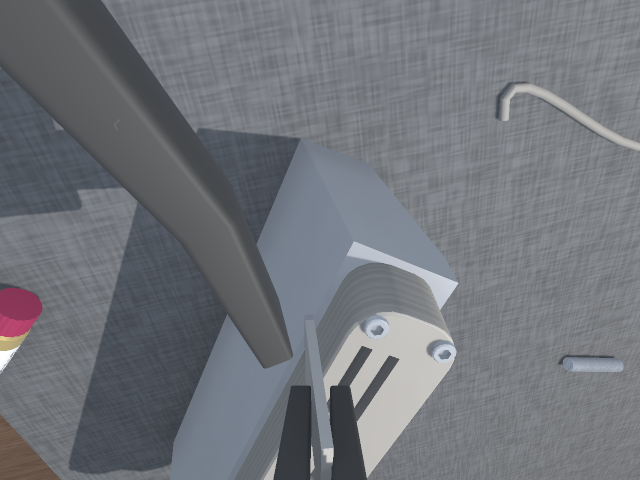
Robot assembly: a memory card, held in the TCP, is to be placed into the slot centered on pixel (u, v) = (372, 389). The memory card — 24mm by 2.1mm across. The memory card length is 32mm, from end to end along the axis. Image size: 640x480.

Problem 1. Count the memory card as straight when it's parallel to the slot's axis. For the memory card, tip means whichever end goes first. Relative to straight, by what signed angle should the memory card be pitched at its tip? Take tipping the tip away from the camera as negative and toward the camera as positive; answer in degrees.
-7.6°
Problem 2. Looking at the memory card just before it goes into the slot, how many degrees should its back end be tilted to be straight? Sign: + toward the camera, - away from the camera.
+7.6°
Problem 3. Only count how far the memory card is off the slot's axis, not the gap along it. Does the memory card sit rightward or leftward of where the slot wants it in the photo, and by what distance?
Leftward, 16 mm
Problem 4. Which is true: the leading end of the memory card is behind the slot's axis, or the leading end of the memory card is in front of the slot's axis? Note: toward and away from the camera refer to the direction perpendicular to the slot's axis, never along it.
in front
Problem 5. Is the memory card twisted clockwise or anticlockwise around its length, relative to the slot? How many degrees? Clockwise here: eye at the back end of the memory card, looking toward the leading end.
anticlockwise, 23.5 degrees
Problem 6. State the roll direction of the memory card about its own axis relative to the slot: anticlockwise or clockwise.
anticlockwise
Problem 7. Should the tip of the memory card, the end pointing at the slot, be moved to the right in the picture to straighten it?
Yes
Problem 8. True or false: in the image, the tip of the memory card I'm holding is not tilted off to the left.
False
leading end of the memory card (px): (308,349)
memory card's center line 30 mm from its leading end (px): (324,475)
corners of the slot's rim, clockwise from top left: (389,355), (399,359), (357,421), (347,418)
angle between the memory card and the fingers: 7.2 degrees
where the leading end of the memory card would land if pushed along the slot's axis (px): (309,342)
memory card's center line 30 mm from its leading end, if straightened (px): (304,464)
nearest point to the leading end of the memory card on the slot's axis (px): (373,397)
